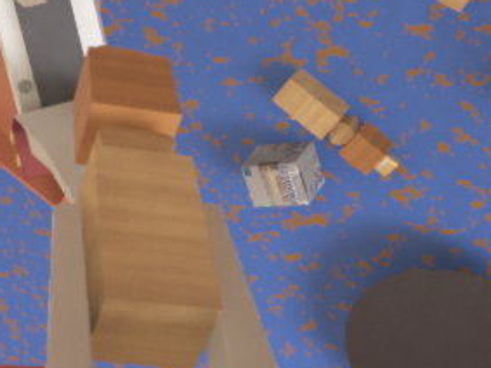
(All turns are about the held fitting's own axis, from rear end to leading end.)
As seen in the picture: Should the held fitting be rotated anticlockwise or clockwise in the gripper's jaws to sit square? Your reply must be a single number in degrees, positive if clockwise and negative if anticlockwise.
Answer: -10
